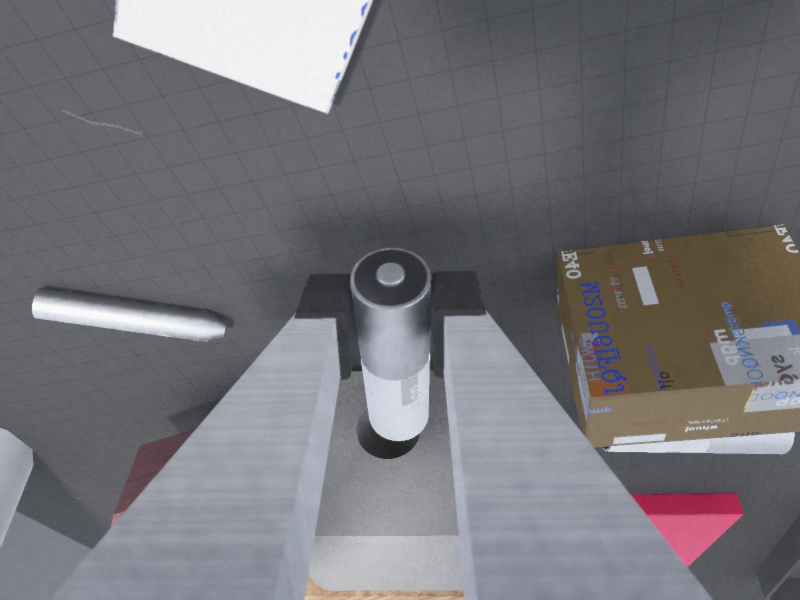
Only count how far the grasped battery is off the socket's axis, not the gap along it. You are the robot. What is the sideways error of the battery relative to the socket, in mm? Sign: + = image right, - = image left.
+4 mm
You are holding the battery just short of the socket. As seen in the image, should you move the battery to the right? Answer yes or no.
No
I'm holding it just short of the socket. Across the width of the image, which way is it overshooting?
To the right.
